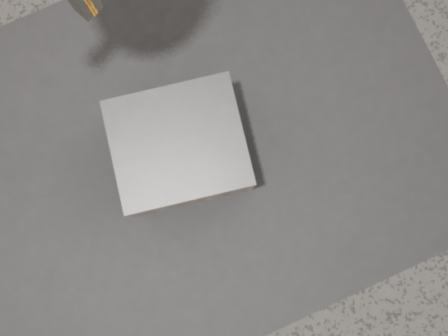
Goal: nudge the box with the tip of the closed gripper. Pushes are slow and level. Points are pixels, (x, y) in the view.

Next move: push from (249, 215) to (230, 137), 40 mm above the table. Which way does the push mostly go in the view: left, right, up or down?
up

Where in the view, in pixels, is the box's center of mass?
(181, 149)

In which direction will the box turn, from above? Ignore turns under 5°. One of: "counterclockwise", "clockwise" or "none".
counterclockwise
